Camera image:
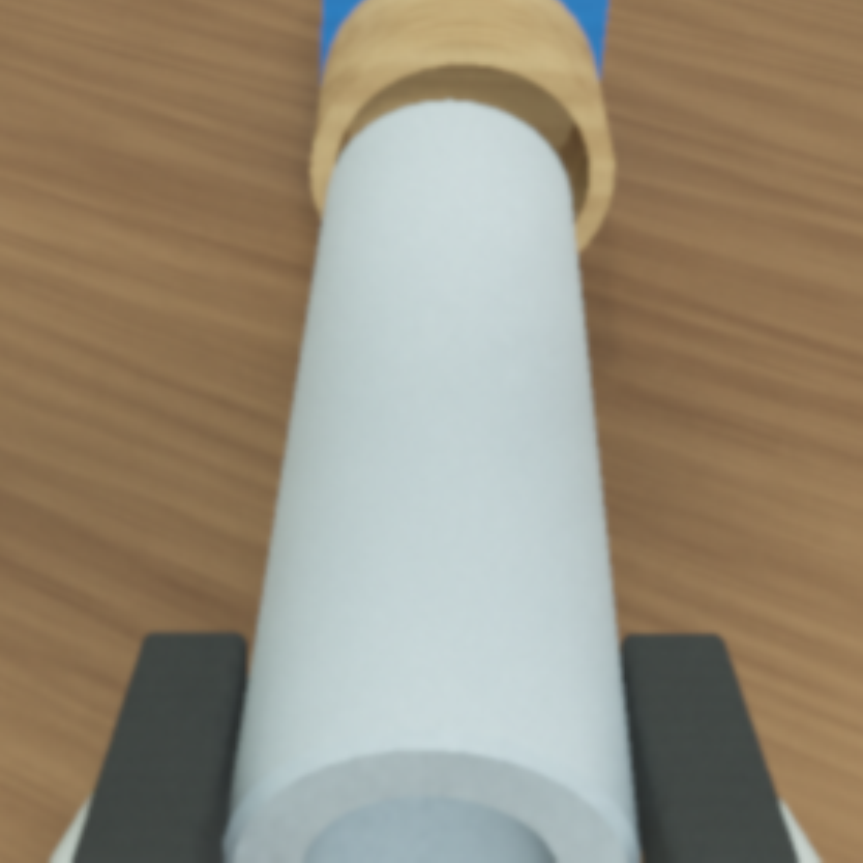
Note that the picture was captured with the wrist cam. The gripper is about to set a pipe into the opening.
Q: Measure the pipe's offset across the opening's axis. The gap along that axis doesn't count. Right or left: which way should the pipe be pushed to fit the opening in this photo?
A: It should be pushed to the right.
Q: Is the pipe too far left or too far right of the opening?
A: left
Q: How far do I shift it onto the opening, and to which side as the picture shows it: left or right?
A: 1.9 mm to the right
